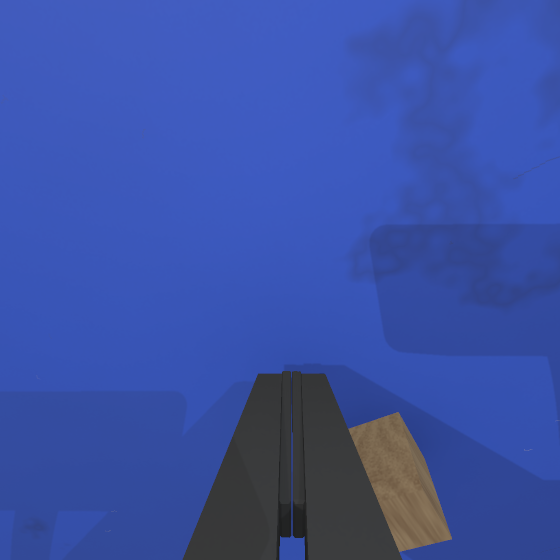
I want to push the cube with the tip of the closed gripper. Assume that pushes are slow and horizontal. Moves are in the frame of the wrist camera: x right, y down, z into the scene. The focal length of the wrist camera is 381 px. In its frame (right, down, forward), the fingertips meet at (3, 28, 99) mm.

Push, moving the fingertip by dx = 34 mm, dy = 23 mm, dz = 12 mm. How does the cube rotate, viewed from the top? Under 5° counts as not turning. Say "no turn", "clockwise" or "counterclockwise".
clockwise

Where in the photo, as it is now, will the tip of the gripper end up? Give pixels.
(408, 455)

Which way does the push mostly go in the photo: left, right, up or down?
right

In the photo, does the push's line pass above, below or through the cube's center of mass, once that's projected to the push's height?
Above it
